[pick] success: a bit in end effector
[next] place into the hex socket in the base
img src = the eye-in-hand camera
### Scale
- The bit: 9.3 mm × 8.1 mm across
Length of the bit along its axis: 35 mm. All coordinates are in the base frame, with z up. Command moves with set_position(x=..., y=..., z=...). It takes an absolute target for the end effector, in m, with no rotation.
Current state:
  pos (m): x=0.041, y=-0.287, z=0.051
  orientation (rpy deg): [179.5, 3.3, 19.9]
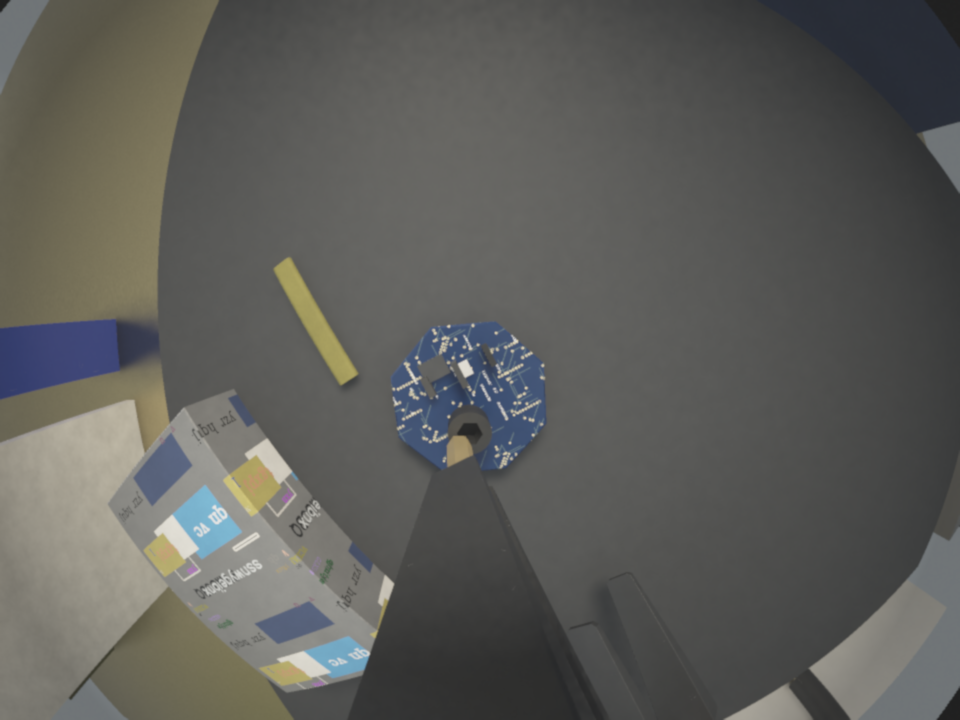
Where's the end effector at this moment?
x=0.041, y=-0.287, z=0.051

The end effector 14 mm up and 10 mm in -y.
set_position(x=0.041, y=-0.297, z=0.065)

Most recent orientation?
[179.5, 3.3, 19.9]
